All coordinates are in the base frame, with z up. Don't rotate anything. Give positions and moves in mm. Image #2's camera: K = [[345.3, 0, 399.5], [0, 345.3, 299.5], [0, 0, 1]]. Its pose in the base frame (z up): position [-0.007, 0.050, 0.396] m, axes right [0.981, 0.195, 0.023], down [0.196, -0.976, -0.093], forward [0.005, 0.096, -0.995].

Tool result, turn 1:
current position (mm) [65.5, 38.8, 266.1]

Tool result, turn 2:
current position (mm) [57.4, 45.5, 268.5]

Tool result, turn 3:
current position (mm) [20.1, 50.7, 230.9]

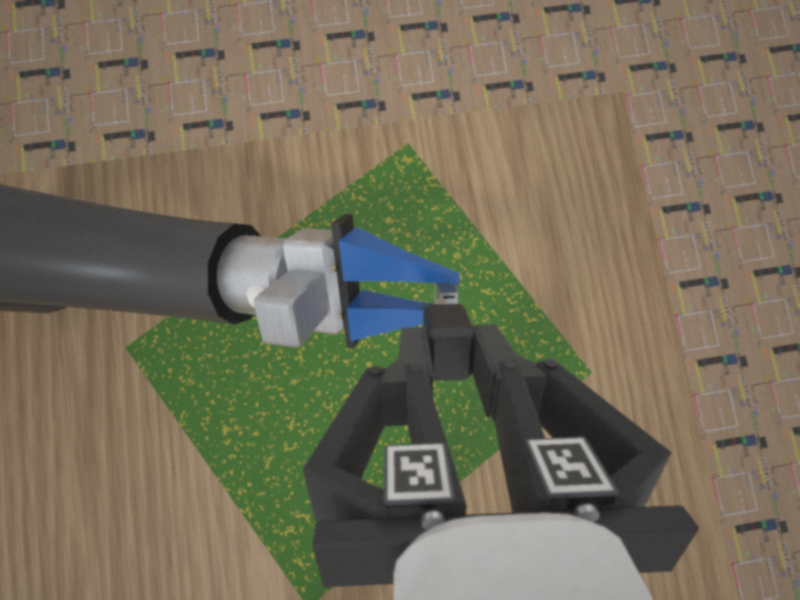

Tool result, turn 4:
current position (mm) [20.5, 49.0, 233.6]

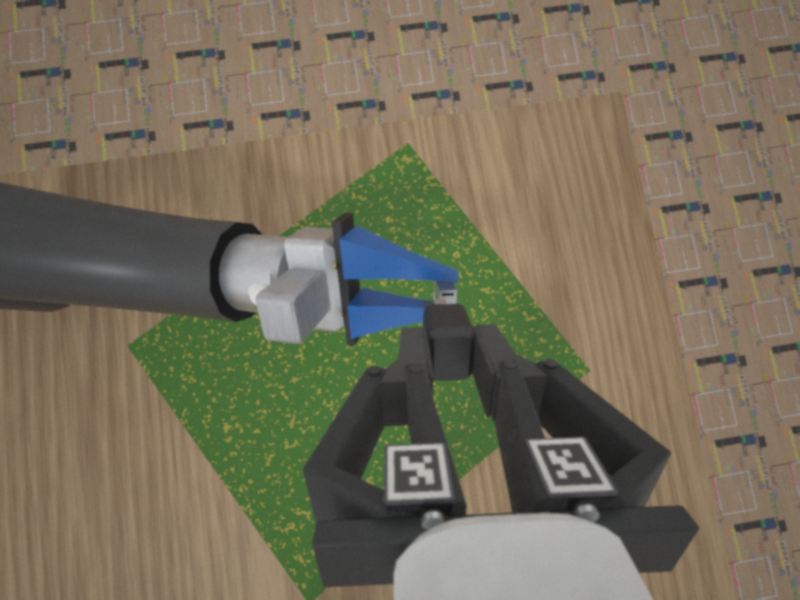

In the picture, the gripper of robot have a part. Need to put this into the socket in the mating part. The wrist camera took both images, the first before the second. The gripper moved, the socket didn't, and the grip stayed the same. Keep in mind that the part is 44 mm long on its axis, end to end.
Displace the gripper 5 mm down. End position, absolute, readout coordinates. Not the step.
[20.5, 49.0, 228.6]

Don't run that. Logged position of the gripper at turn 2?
[57.4, 45.5, 268.5]

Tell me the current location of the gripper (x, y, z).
[20.5, 49.0, 233.6]
